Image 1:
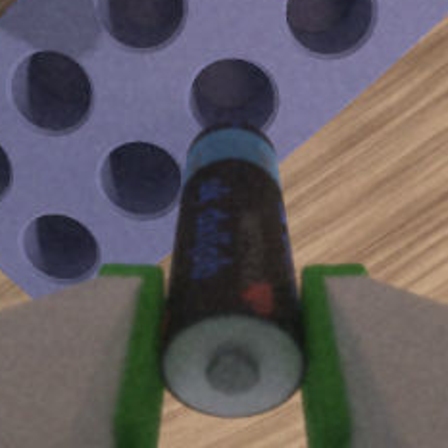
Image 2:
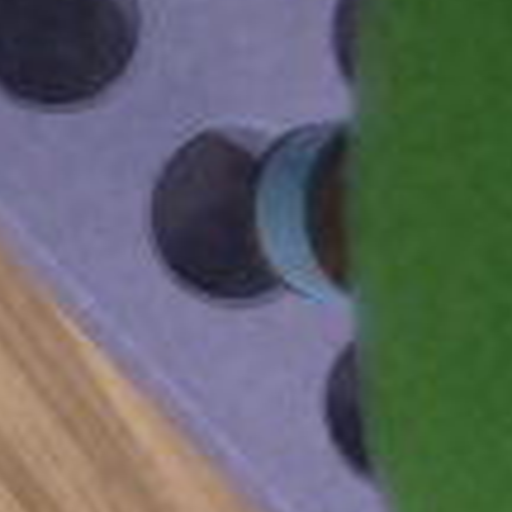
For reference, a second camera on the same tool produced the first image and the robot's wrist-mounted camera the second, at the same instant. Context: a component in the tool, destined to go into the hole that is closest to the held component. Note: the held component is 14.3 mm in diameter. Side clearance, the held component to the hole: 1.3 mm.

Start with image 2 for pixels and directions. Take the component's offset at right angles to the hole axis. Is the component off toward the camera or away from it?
toward
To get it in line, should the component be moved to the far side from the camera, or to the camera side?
To the far side from the camera, 1 mm.
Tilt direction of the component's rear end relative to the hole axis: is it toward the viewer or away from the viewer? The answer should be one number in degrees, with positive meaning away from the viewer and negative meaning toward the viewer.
0
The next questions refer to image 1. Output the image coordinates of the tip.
[231, 161]
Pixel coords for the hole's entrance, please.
[231, 101]
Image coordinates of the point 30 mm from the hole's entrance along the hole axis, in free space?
[231, 163]
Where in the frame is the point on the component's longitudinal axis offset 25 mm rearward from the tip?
[232, 240]
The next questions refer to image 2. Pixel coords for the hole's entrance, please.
[239, 212]
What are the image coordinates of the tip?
[325, 211]
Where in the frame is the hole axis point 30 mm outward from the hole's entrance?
[347, 211]
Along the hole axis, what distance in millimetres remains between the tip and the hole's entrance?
27 mm
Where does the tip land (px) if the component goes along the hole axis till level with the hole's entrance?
[229, 212]
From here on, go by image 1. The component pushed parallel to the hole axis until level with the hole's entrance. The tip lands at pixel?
[231, 105]
